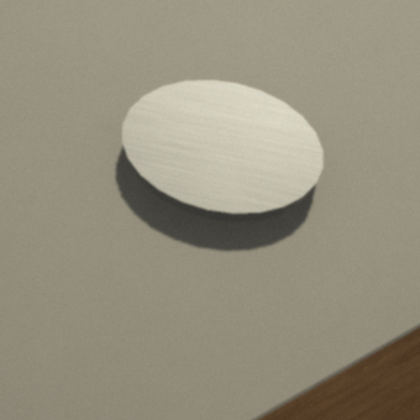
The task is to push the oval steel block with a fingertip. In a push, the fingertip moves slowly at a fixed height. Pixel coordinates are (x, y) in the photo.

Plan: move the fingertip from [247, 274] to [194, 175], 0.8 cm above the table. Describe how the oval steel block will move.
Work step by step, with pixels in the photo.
In the photo, it goes mostly up.
The center of mass is at [221, 151].
The push's line passes left of the center of mass.
Pushing up, left of the center of mass, turns it clockwise.
Answer: It slides, and turns clockwise by about 20° (seen from above).
